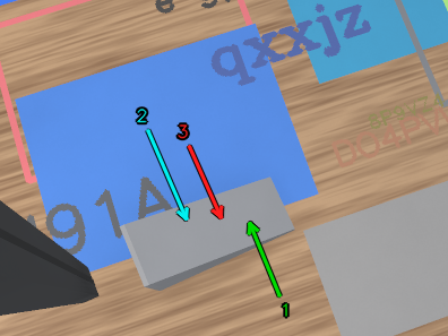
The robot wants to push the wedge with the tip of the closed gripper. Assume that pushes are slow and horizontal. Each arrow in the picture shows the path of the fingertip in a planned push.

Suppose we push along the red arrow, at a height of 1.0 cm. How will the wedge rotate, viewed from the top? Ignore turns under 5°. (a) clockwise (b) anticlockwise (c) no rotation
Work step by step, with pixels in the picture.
The push goes from [189, 146] to [220, 217].
In the picture, it goes mostly down.
The center of mass is at [195, 238].
The push's line passes right of the center of mass.
Pushing down, right of the center of mass, turns it clockwise.
Answer: a
